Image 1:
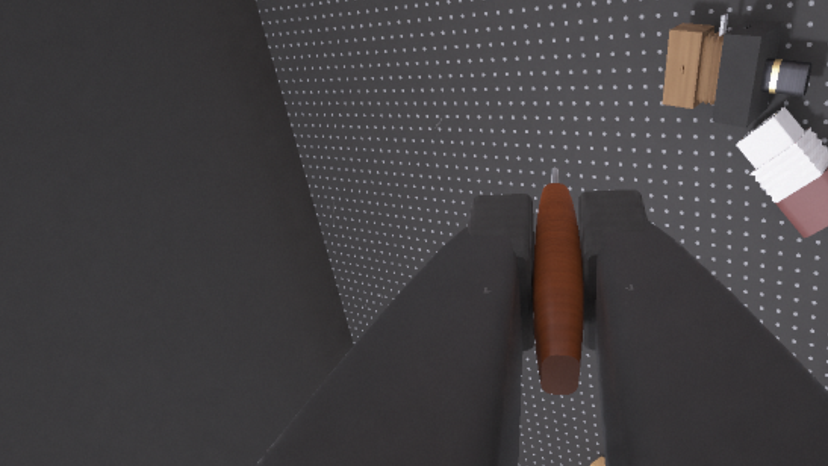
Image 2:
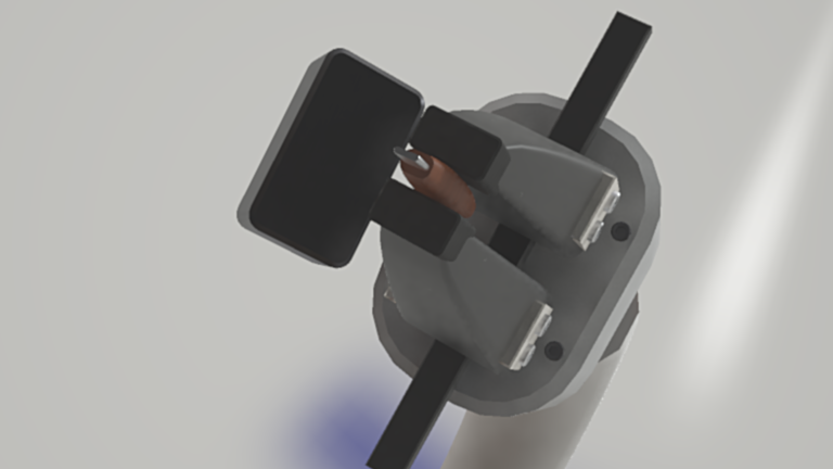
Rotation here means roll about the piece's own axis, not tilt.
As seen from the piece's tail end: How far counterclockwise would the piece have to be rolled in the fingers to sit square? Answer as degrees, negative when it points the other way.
4

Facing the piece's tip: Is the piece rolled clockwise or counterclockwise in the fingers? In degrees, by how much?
Counterclockwise, 4°
